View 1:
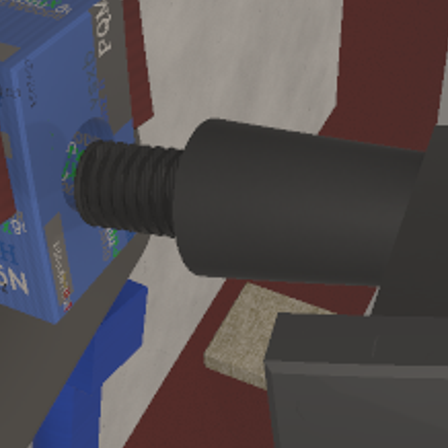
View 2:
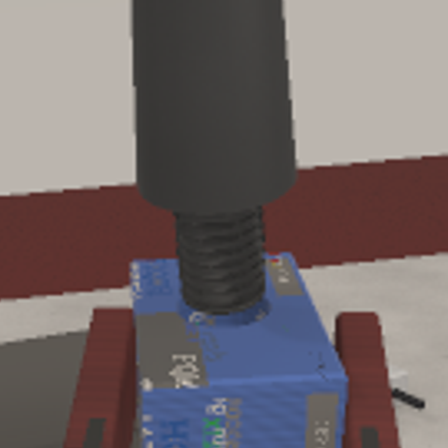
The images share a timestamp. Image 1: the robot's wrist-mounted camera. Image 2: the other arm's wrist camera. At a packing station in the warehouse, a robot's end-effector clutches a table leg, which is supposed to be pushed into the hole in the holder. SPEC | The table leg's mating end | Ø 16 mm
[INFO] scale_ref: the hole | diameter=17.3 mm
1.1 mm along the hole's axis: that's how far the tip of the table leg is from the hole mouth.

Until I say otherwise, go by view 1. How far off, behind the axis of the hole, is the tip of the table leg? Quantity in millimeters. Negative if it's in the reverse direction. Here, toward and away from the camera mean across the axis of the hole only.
2
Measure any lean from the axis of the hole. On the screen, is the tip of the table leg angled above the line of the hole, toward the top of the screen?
No
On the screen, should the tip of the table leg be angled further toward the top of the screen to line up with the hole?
Yes
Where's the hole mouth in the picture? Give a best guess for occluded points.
(89, 164)
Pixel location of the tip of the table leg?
(95, 182)
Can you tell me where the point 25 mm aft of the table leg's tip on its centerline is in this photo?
(219, 198)
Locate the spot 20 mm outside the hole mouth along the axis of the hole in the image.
(186, 192)
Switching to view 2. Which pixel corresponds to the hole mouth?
(223, 306)
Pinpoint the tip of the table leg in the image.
(223, 293)
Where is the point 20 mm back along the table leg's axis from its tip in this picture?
(217, 194)
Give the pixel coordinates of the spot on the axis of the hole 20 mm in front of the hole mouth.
(223, 200)
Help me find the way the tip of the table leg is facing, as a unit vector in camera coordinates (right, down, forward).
[0.10, 0.79, 0.60]
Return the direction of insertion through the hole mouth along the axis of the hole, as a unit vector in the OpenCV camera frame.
[0.04, 0.87, 0.50]
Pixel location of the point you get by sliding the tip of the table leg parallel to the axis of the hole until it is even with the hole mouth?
(223, 299)
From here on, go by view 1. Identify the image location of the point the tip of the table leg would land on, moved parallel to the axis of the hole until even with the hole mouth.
(90, 180)
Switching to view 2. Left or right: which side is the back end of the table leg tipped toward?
Left
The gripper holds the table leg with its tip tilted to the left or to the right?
The tip is tilted to the right.
